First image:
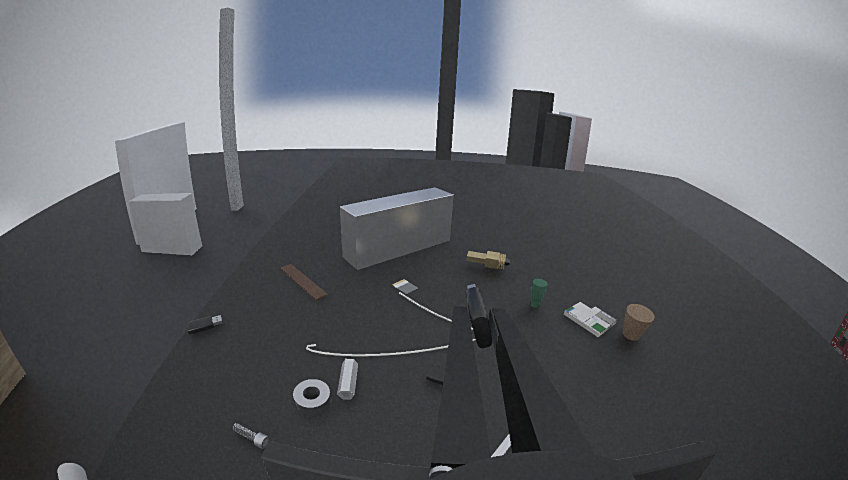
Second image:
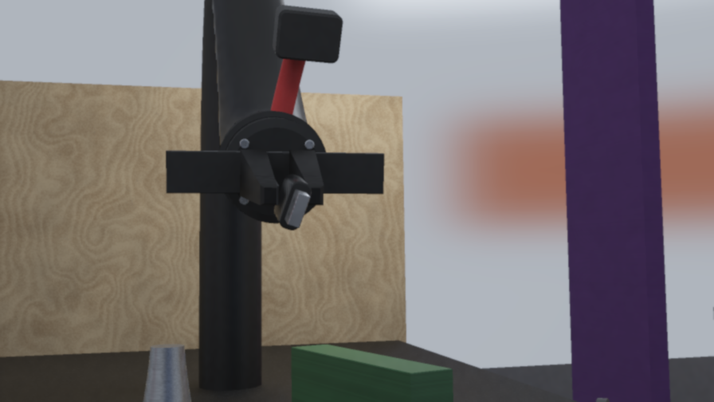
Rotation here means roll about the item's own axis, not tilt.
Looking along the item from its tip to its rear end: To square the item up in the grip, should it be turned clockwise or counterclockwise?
Counterclockwise
